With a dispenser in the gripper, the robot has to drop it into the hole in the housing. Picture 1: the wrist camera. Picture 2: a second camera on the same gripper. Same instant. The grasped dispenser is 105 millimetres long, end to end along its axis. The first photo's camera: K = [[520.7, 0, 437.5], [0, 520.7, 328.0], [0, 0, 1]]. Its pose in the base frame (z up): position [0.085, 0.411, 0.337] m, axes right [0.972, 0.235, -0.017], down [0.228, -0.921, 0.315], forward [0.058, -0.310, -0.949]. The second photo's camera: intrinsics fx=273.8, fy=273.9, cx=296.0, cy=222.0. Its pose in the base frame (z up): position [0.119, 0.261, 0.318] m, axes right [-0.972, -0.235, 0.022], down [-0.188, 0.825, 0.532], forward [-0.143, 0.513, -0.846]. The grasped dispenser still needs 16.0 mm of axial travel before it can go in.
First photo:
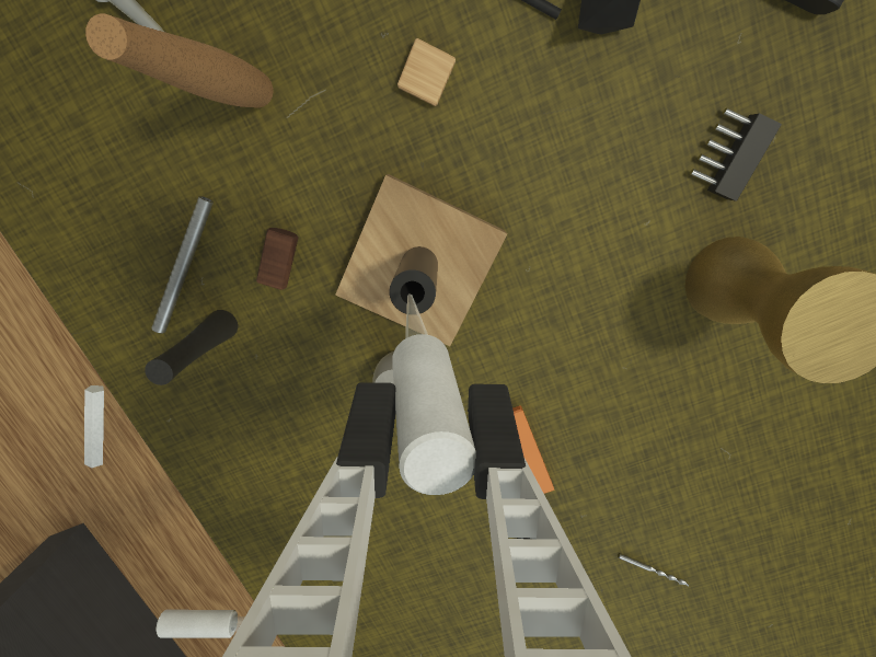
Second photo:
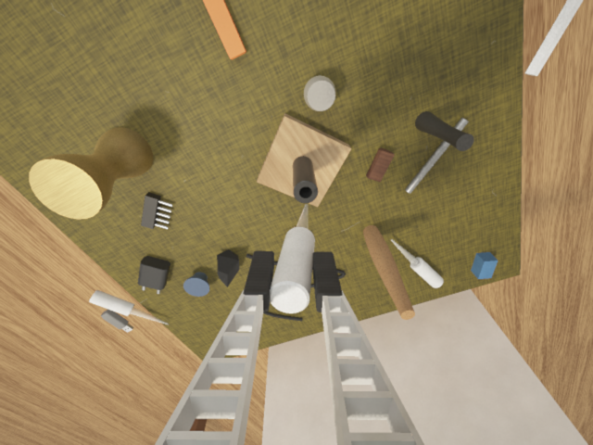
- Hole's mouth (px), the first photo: [412, 292]
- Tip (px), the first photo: [409, 296]
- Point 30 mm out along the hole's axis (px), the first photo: [407, 312]
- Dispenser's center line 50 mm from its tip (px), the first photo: [419, 353]
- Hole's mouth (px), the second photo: [305, 192]
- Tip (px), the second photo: [306, 204]
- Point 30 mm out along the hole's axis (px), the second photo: [307, 211]
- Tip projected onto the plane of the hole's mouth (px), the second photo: [305, 195]
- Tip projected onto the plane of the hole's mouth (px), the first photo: [412, 286]
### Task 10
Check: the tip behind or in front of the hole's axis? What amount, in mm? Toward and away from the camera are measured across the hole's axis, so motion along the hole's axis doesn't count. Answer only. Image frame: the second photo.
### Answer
Behind, 3 mm
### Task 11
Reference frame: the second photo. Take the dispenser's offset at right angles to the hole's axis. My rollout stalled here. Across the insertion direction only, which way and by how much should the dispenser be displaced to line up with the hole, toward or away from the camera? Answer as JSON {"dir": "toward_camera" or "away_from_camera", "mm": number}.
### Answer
{"dir": "toward_camera", "mm": 3}
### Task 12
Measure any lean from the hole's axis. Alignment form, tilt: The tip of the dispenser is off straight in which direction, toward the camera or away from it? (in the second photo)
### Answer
The tip is off straight by 7° away from the camera.
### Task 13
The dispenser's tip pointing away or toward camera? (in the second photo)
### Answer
away
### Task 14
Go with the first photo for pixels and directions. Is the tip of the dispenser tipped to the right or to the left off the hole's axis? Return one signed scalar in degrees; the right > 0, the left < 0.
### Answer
-7
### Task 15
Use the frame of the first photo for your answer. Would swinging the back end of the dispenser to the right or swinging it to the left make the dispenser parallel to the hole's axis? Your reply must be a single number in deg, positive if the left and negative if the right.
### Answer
7
